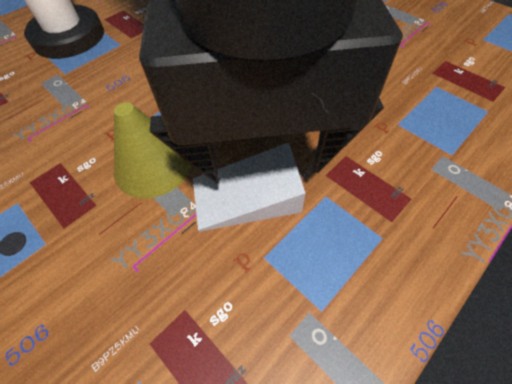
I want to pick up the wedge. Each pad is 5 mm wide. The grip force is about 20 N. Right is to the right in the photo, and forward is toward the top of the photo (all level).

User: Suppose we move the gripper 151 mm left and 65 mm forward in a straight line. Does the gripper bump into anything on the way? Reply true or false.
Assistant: true
